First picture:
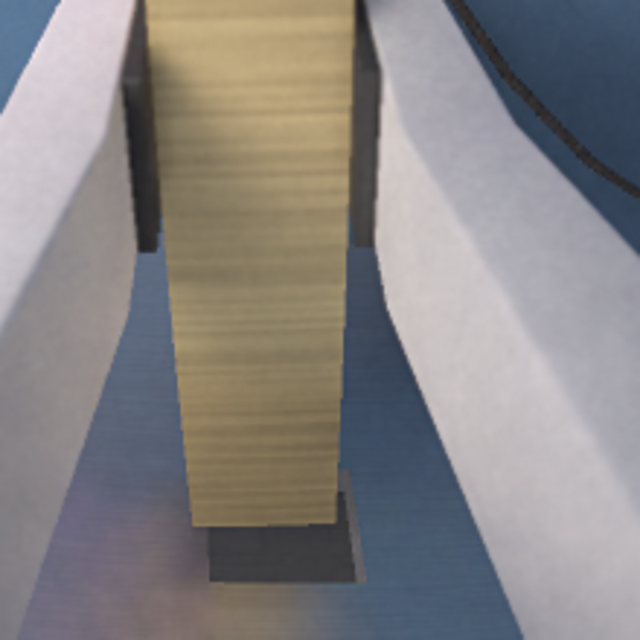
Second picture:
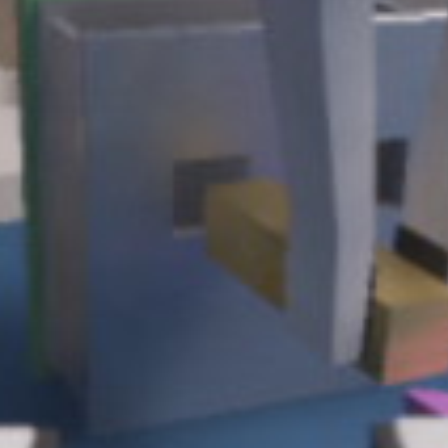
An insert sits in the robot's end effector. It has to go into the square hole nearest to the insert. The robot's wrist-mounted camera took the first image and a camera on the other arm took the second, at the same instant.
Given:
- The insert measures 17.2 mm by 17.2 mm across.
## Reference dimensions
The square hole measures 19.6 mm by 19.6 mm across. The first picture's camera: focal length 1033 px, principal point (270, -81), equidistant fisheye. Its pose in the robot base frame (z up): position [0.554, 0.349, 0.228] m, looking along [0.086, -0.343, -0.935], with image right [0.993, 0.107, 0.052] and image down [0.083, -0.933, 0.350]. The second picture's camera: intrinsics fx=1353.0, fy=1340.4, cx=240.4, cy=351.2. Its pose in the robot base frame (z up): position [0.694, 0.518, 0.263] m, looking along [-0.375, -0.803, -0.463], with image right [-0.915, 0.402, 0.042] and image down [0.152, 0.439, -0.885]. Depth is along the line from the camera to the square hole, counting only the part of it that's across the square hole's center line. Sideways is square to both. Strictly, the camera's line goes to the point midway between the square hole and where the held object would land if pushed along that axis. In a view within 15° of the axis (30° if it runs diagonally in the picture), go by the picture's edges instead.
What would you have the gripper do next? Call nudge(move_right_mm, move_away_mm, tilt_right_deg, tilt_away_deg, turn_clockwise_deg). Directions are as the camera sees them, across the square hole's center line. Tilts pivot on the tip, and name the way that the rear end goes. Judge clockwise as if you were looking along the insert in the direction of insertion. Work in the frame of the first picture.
nudge(3.9, -2.1, 7, 1, -1)
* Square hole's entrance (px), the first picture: (283, 523)
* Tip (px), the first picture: (262, 473)
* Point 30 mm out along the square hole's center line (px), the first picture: (314, 369)
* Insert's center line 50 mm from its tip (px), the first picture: (253, 154)
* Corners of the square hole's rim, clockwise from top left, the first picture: (207, 465), (350, 469), (366, 583), (209, 582)
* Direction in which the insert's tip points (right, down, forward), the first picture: [0.01, 0.94, 0.35]
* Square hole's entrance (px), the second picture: (211, 196)
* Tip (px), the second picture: (235, 216)
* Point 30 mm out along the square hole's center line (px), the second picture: (262, 242)
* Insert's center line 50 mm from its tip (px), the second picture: (355, 296)
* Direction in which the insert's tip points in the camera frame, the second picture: [-0.51, -0.42, 0.75]
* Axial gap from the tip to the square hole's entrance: 7 mm
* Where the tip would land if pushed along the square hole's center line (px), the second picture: (223, 205)
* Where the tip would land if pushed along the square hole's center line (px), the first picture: (256, 506)
